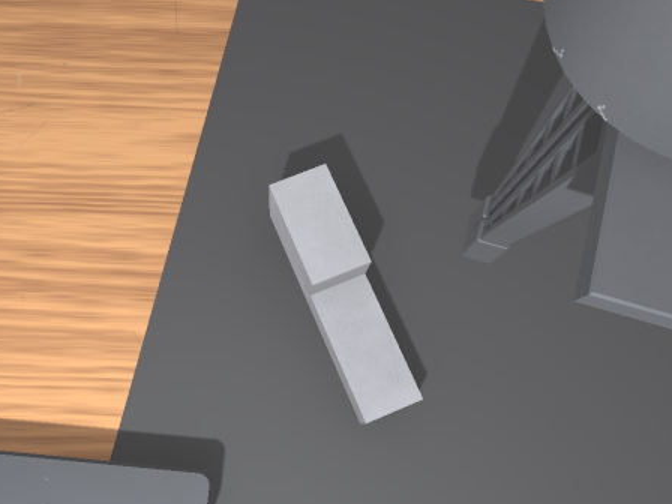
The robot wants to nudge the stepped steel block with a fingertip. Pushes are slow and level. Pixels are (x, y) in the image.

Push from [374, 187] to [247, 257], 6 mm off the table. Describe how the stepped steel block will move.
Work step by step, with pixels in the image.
In the image, it goes mostly left.
The center of mass is at [333, 278]. Projected to the push's height, it's at [332, 283].
The push's line passes above the center of mass.
Pushing left, above the center of mass, turns it counterclockwise.
Answer: It slides, and turns counterclockwise by about 50° (seen from above).
